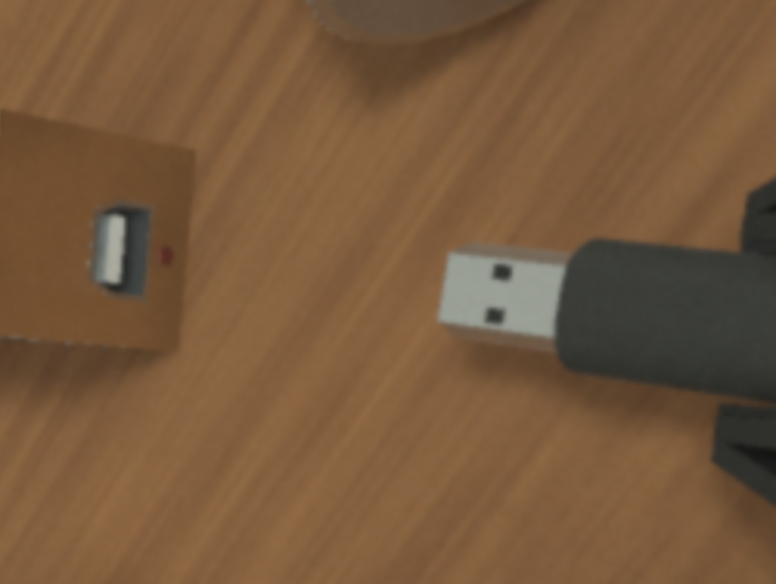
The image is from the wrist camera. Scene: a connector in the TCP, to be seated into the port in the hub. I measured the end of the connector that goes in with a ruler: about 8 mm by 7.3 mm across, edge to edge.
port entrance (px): (121, 249)
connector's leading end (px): (465, 290)
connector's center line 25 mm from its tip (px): (736, 325)
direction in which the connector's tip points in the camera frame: [-0.72, -0.24, 0.65]
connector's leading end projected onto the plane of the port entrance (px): (99, 271)
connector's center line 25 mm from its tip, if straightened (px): (744, 305)

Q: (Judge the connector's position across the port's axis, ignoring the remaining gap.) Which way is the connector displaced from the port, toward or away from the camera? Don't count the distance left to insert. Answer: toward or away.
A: toward

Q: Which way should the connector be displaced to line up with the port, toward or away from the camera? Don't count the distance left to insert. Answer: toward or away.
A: away

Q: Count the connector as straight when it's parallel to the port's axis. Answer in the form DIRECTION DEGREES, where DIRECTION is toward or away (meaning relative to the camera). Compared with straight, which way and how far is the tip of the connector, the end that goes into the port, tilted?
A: away 2

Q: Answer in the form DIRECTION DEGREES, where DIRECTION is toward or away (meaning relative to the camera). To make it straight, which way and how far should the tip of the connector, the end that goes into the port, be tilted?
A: toward 2
